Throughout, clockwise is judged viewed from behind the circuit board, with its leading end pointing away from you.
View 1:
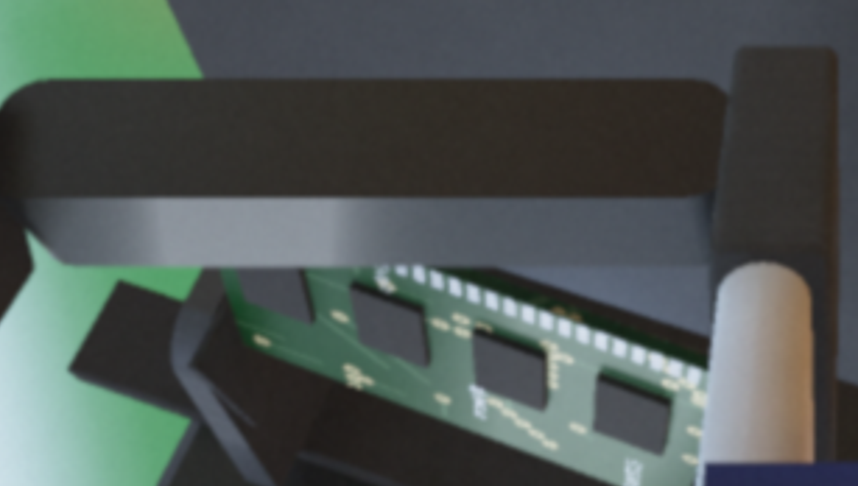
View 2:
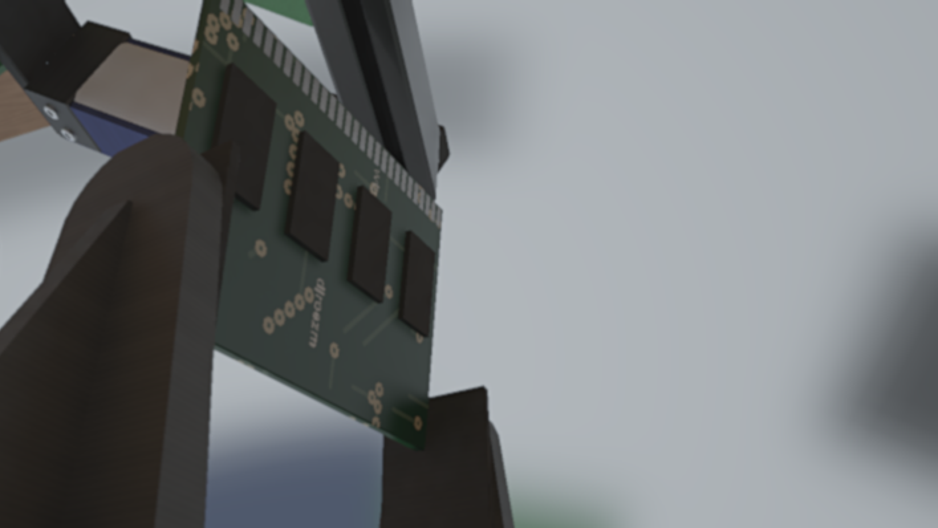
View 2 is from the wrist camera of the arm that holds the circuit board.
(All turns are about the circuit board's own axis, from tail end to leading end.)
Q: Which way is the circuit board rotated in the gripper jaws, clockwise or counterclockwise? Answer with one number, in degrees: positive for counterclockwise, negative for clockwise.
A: 0
